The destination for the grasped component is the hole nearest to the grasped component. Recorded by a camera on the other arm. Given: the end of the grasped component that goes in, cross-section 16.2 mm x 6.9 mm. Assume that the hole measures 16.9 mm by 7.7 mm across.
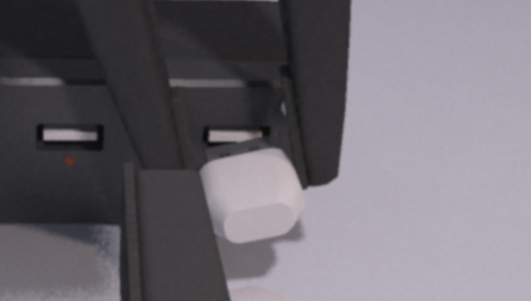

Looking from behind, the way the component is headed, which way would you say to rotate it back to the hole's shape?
Clockwise.

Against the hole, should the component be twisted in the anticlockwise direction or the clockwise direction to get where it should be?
clockwise

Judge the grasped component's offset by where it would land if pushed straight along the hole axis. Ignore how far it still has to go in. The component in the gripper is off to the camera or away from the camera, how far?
Away from the camera, 1.2 mm.

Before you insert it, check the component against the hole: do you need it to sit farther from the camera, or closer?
Closer
